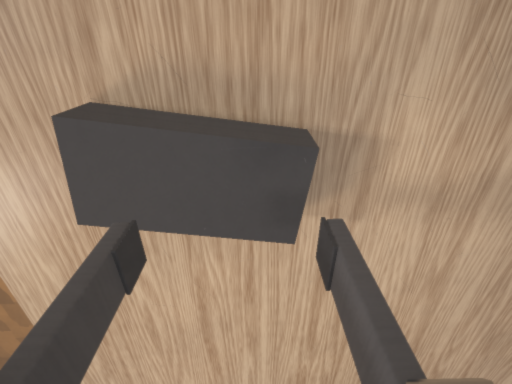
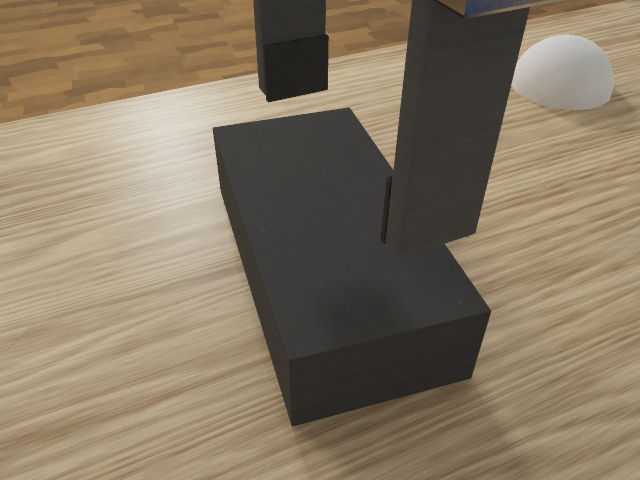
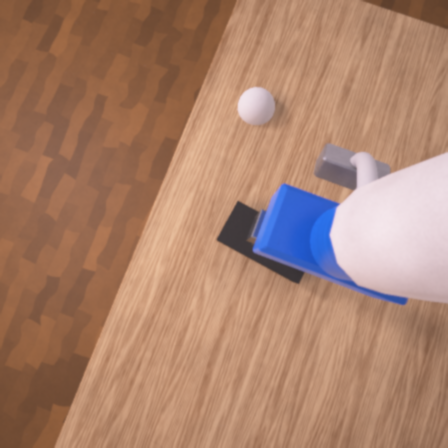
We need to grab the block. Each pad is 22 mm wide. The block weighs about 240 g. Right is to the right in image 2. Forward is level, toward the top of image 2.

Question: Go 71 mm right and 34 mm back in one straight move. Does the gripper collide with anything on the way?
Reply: No
